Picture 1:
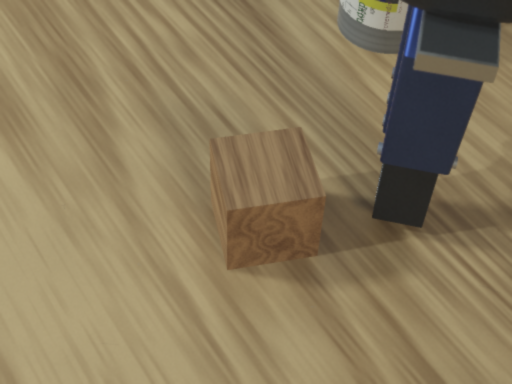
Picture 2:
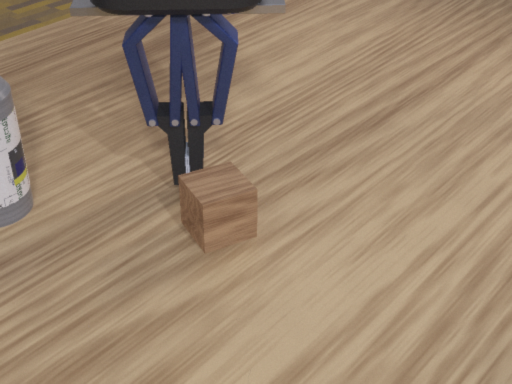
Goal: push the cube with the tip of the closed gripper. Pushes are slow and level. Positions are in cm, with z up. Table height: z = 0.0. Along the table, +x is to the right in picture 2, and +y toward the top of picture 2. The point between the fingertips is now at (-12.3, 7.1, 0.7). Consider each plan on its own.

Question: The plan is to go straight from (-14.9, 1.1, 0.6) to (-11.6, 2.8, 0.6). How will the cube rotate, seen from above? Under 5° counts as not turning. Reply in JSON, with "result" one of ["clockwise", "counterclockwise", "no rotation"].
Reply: {"result": "clockwise"}

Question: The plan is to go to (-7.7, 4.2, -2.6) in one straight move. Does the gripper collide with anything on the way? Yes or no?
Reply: Yes

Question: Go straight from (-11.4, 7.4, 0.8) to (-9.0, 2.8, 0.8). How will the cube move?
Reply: It slides, and turns clockwise by about 30° (seen from above).

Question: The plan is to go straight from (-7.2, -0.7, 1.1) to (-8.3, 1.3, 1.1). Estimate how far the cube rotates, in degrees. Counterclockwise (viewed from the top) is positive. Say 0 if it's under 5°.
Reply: 20

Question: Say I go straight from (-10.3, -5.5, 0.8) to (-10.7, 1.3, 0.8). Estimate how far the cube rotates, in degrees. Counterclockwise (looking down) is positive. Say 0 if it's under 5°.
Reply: -28

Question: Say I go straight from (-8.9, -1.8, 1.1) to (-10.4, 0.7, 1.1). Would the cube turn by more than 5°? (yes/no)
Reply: yes

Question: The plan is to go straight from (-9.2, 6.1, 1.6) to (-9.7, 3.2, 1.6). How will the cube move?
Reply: It slides, and turns clockwise by about 5° (seen from above).
